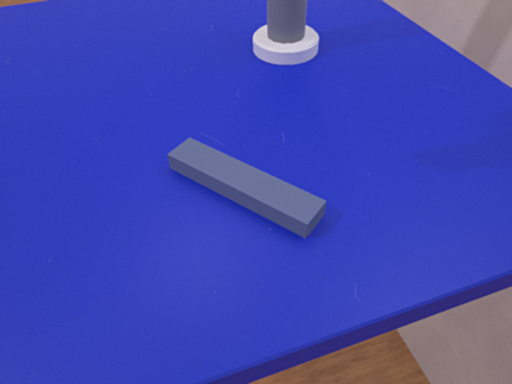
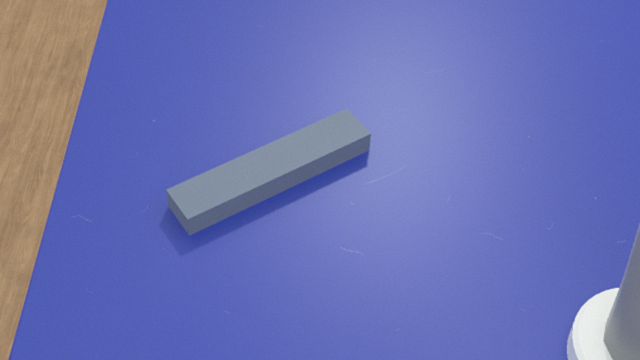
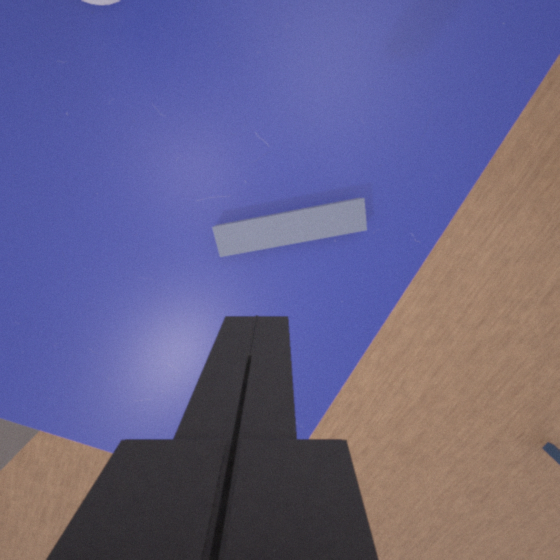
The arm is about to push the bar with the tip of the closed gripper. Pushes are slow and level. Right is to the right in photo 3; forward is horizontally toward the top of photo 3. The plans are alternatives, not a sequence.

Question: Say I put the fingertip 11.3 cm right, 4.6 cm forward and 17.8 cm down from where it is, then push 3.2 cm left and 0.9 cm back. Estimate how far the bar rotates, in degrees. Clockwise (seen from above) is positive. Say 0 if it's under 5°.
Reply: 0

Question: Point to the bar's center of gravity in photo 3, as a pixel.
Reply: (289, 227)

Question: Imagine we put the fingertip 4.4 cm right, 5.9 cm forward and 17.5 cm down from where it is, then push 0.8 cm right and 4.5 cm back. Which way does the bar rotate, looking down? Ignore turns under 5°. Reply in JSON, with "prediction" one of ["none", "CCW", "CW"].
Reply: {"prediction": "CW"}

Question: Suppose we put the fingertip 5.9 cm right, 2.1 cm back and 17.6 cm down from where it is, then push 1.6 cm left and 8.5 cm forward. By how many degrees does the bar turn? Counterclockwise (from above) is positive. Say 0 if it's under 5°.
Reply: 40

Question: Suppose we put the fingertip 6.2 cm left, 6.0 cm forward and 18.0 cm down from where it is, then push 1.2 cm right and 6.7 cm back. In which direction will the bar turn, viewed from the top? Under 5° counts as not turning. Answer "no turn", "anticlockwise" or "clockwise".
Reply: anticlockwise
